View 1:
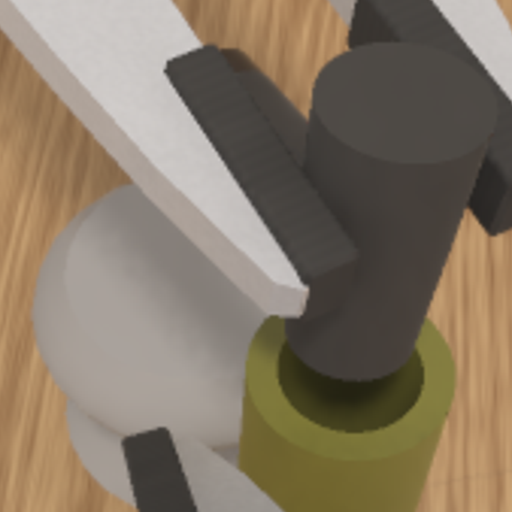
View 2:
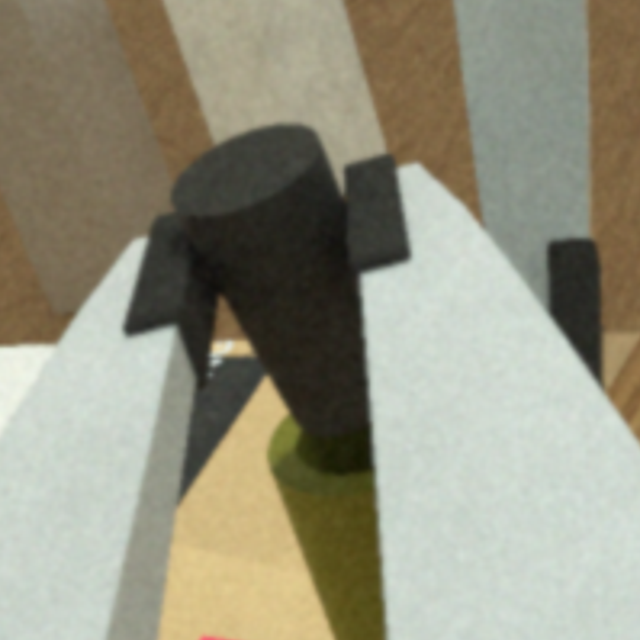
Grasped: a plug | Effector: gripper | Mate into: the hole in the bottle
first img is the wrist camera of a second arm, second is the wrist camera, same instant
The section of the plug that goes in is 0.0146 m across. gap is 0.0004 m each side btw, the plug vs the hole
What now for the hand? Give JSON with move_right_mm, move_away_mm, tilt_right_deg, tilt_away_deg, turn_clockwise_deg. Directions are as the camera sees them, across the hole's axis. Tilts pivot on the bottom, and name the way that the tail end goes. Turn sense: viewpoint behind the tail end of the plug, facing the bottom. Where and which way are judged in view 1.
{"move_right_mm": 0.8, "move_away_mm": -0.9, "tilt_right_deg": -2, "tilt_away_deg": -6, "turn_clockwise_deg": 0}
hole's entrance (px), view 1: (350, 370)
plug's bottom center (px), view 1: (350, 329)
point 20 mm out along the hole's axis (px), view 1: (374, 248)
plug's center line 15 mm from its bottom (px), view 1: (375, 222)
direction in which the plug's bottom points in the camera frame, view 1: [-0.02, 0.56, 0.83]
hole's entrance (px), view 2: (364, 428)
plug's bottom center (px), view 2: (350, 392)
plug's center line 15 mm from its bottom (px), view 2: (298, 281)
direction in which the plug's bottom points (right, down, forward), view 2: [0.33, 0.81, 0.49]
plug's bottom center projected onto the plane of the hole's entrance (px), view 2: (365, 435)
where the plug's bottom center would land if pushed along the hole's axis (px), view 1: (343, 362)
